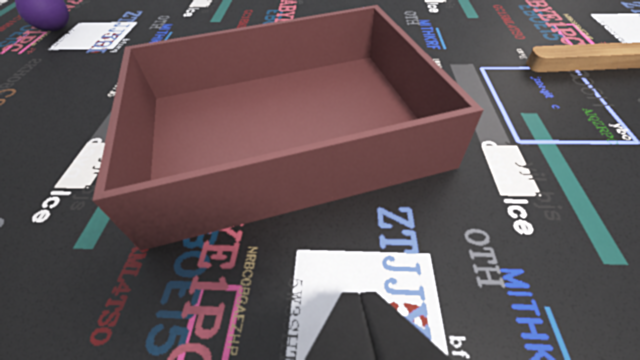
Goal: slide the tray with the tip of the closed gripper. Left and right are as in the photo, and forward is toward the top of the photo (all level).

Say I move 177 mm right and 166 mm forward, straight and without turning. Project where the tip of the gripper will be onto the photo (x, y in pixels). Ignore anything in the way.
[598, 55]

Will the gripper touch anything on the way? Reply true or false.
false

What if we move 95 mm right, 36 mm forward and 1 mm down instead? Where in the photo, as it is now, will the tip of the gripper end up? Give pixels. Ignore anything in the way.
[570, 216]

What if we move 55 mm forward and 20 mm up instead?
[351, 156]

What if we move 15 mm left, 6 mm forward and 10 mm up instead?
[318, 274]

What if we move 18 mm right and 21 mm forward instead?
[399, 248]

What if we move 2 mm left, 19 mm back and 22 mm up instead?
[361, 342]
